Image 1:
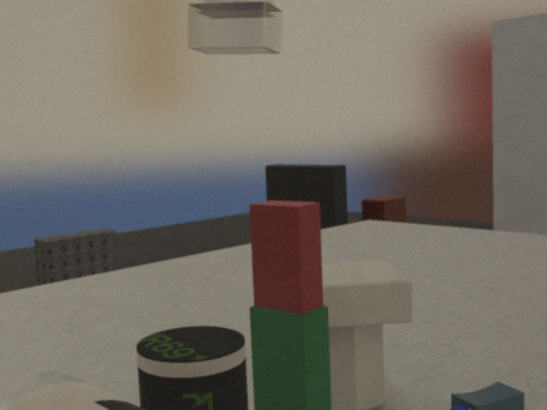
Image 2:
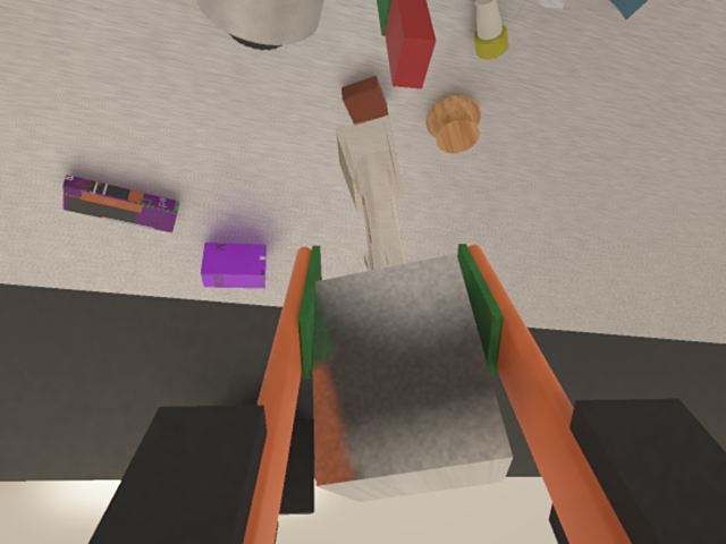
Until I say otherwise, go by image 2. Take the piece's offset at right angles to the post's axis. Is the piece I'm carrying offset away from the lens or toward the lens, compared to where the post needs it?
It's offset toward the lens.

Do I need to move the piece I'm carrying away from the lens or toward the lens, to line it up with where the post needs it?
I need to move it away from the lens.

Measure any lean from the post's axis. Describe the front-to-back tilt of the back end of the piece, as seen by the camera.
Leaning away from the camera

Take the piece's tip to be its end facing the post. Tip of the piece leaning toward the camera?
Yes

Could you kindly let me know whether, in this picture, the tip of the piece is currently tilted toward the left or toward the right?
The tip is tilted toward the left.

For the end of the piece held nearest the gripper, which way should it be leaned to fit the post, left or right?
left

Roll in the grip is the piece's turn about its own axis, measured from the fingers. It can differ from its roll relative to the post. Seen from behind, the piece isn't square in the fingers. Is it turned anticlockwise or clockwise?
anticlockwise

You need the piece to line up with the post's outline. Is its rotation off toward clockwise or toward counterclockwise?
It's off toward counterclockwise.

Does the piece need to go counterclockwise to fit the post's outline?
No

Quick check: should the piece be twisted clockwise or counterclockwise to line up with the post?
clockwise

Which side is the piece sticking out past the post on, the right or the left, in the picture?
left
